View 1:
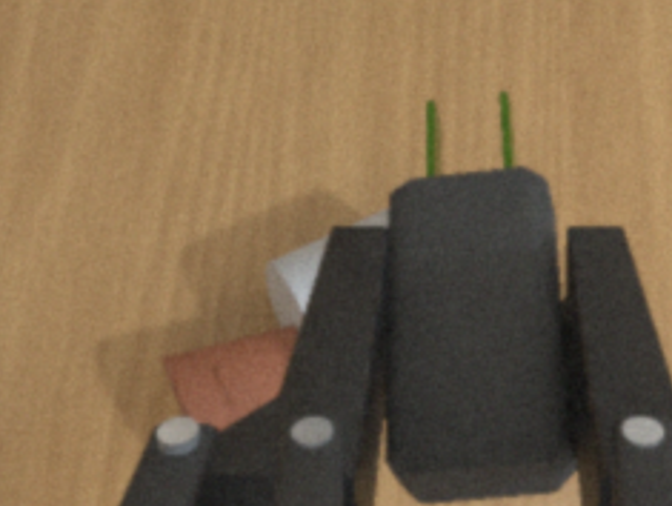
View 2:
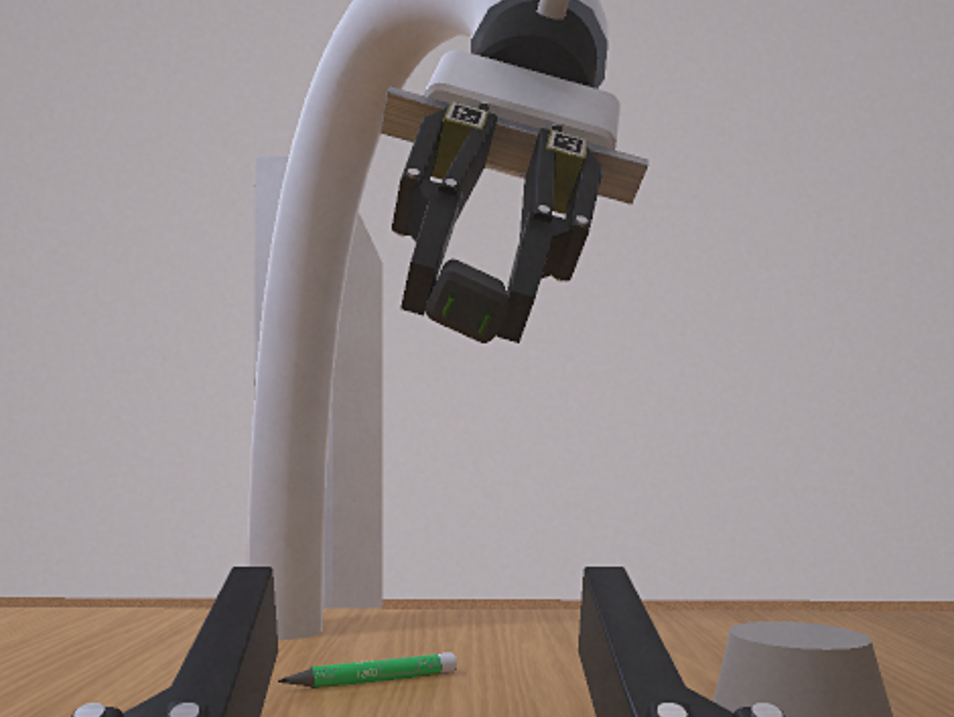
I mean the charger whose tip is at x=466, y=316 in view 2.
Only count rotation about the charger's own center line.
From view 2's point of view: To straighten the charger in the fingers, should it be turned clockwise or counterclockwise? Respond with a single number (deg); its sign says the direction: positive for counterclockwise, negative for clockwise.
+9
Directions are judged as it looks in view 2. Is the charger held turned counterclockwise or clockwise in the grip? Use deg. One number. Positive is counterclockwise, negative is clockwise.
-9
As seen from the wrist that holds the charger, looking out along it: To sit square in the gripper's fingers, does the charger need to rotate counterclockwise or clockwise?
clockwise
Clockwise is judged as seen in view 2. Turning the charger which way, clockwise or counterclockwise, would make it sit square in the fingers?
counterclockwise
